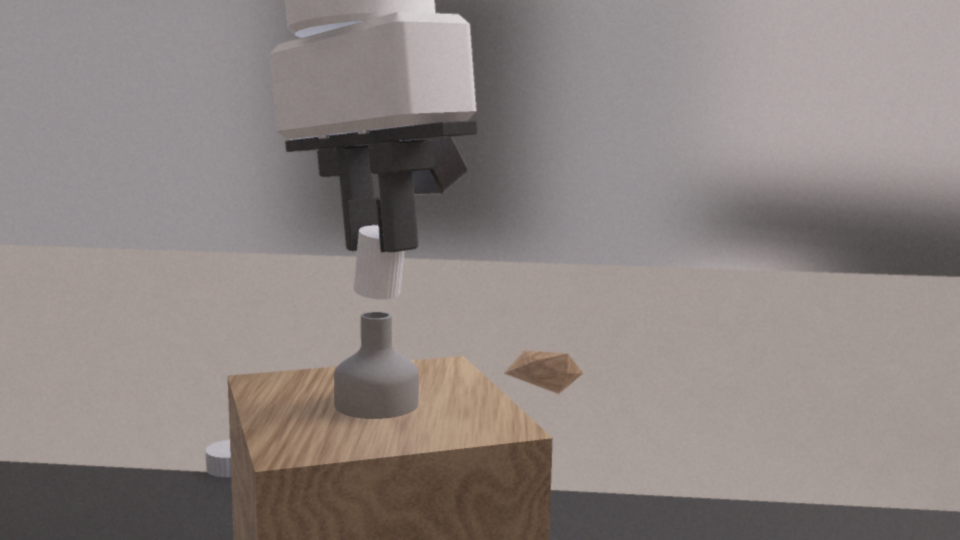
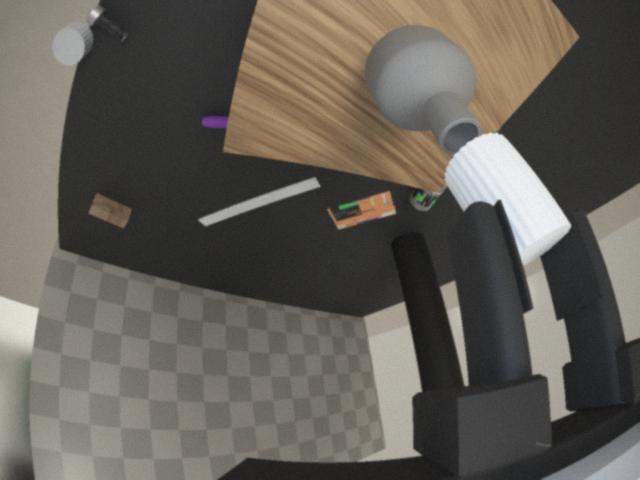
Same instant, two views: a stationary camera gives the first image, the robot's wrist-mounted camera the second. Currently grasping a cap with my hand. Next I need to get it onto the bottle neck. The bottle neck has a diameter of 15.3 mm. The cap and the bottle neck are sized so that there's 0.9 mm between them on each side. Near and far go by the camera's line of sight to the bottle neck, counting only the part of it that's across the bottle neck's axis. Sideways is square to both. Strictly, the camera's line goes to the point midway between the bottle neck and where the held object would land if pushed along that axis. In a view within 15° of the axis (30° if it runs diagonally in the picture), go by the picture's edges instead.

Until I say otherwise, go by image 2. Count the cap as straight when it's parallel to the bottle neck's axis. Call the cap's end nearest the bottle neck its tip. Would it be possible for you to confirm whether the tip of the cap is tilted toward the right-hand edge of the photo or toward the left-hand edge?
It is tilted toward the left-hand edge.
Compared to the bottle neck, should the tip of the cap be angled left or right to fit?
Right.
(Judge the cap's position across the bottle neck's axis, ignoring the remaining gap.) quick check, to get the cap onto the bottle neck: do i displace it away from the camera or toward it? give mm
away from the camera, 1 mm
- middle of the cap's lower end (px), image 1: [376, 291]
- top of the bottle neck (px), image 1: [376, 315]
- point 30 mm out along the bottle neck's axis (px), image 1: [375, 255]
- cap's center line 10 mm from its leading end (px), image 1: [378, 271]
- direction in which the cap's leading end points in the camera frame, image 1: [-0.13, 0.94, 0.31]
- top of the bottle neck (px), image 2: [461, 137]
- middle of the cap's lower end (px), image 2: [477, 162]
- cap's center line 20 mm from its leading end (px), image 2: [516, 218]
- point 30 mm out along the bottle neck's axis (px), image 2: [504, 215]
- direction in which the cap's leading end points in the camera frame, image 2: [-0.28, -0.83, 0.48]
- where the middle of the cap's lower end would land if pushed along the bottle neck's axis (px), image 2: [460, 135]
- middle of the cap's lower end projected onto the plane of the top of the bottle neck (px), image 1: [377, 314]
